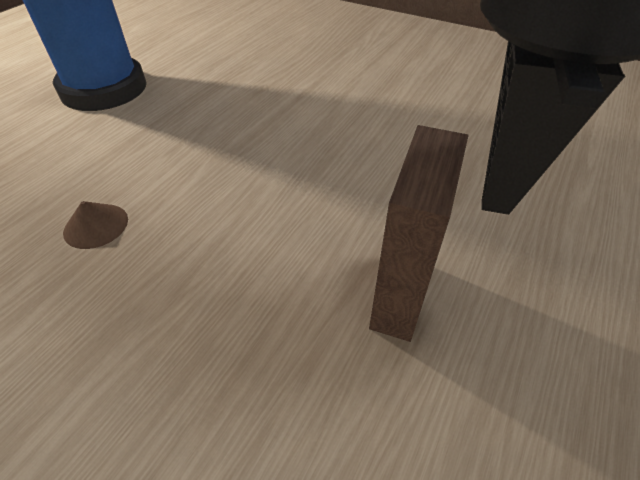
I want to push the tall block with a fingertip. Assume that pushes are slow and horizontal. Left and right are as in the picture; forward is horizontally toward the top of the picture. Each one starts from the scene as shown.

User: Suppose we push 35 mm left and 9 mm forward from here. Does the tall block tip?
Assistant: Yes.

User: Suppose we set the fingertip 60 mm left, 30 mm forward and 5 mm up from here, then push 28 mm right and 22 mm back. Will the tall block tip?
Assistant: Yes.
